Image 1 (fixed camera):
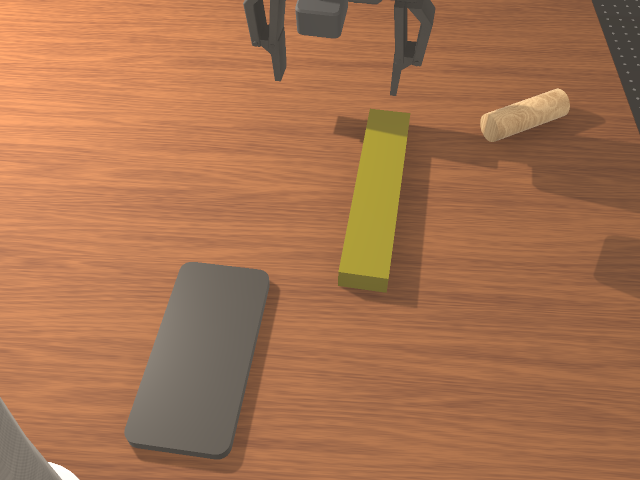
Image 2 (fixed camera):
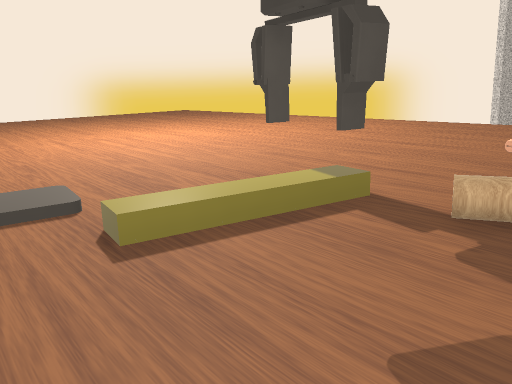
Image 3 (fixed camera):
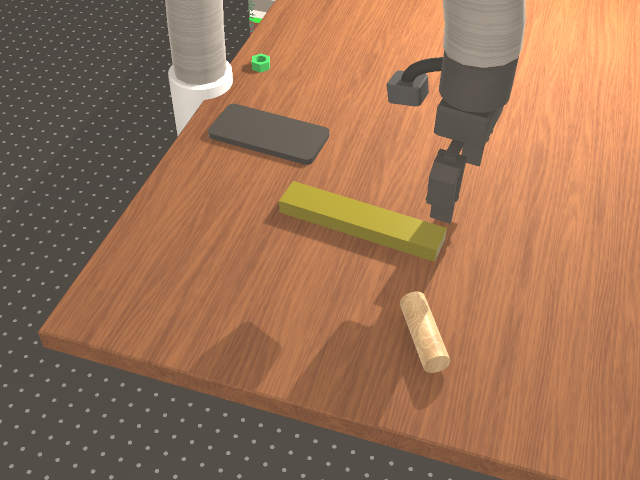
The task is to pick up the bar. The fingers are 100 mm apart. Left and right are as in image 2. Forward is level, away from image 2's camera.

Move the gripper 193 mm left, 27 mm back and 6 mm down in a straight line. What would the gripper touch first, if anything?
Nothing
